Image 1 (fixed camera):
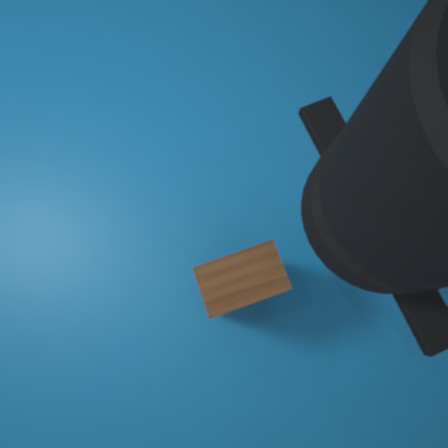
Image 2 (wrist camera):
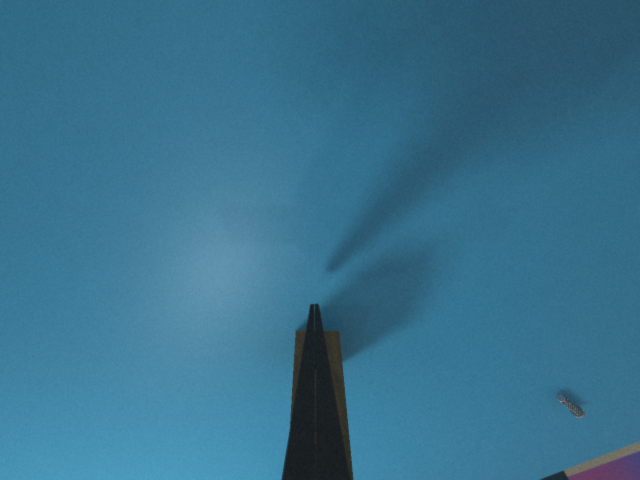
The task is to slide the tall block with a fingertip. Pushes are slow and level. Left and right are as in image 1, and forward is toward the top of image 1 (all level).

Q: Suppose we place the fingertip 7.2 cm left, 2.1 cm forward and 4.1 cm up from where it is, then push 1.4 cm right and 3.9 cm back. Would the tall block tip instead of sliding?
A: Yes.
